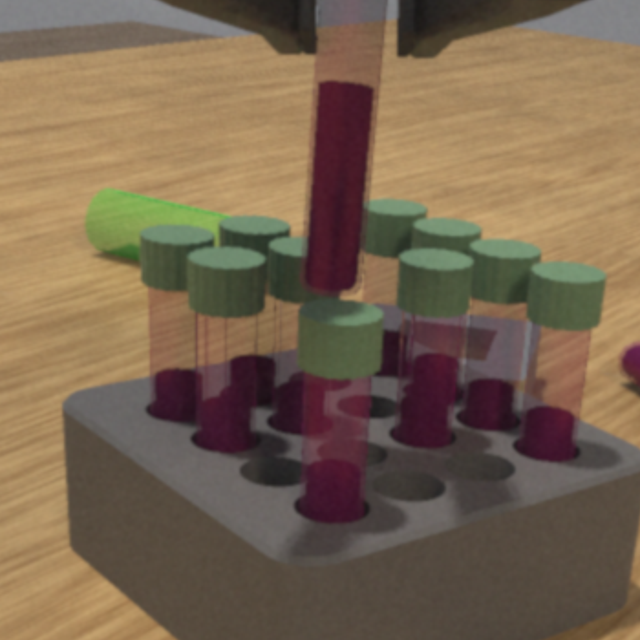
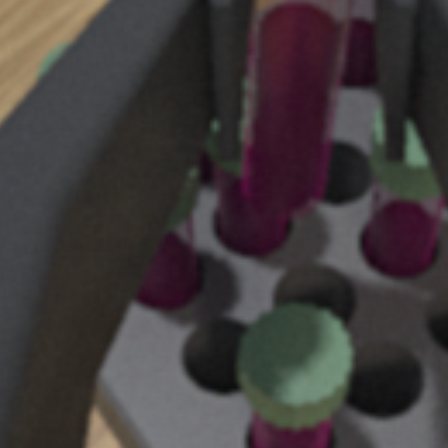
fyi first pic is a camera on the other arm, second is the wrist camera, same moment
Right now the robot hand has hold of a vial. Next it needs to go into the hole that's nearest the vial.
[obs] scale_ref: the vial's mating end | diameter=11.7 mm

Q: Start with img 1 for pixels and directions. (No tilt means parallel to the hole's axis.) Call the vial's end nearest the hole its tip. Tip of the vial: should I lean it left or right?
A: Right.
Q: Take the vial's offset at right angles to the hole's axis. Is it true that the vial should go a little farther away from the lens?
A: No
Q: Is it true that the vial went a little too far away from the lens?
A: Yes
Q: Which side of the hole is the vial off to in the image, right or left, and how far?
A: Left, 6 mm
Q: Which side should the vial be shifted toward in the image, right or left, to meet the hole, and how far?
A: Right, 6 mm
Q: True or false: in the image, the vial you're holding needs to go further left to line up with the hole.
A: False
